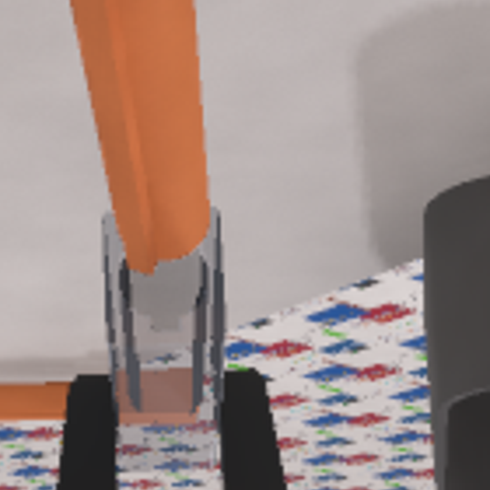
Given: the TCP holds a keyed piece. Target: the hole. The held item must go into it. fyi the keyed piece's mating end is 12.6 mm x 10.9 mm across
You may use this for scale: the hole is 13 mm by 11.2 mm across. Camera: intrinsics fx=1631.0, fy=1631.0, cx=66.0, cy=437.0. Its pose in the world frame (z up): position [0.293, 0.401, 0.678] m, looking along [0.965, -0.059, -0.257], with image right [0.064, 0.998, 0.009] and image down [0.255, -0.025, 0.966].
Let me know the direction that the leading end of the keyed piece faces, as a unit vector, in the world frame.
[1.00, 0.05, 0.03]
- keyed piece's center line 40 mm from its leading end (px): [138, 40]
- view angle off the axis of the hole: 24°
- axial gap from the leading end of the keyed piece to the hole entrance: 0.0155 m
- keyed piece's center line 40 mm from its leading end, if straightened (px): [159, 29]

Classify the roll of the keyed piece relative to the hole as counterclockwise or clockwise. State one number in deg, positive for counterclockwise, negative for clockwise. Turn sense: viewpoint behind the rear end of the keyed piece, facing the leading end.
-24

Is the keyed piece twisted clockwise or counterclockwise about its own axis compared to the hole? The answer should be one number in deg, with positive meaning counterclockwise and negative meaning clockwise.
-24
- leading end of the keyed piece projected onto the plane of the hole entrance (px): [164, 274]

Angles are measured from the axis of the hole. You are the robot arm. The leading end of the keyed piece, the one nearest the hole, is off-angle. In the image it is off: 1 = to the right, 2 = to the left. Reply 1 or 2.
1

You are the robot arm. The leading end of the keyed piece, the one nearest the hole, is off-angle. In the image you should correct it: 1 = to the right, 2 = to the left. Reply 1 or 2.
2
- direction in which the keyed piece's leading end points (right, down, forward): [0.11, 0.29, 0.95]
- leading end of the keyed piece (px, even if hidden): [163, 219]
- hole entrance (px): [163, 275]

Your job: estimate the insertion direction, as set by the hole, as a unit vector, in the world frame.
[1.00, 0.00, 0.06]

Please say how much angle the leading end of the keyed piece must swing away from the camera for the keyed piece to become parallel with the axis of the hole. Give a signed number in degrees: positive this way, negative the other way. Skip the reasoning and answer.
-1
